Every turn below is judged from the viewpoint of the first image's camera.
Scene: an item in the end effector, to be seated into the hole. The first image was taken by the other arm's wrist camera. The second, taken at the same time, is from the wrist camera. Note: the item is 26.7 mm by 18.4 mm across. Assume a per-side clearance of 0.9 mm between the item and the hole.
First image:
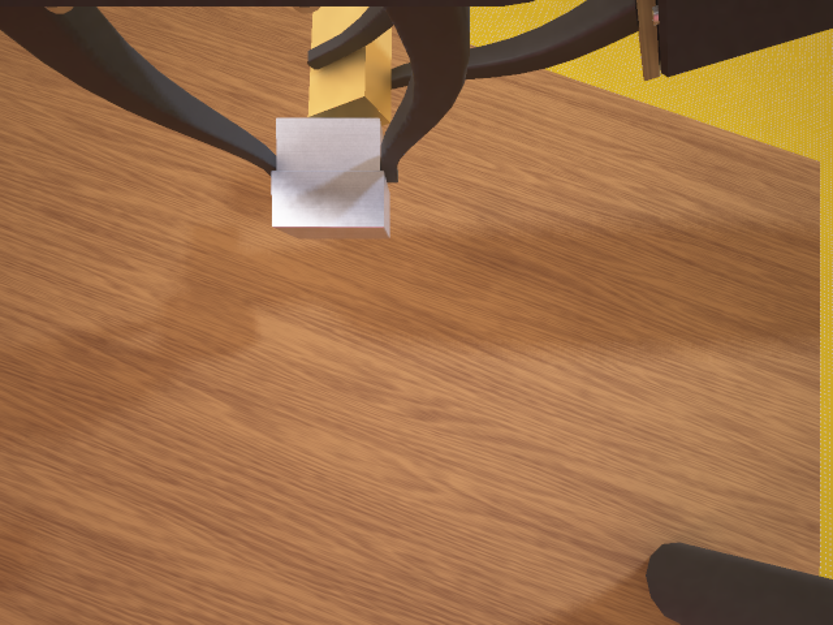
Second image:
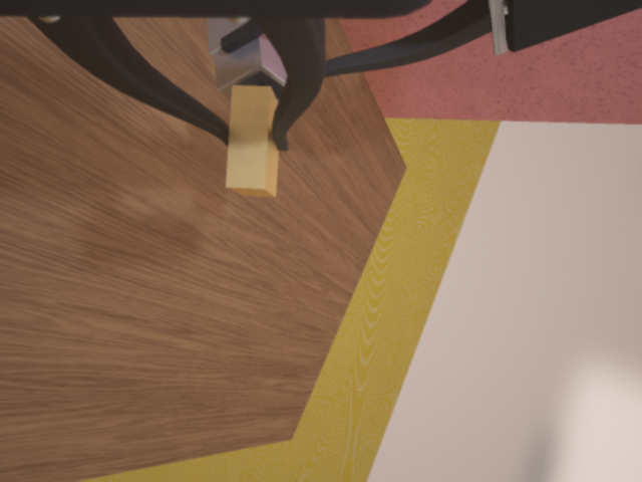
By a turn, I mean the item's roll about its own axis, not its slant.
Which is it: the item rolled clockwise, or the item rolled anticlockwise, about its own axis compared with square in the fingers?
Clockwise
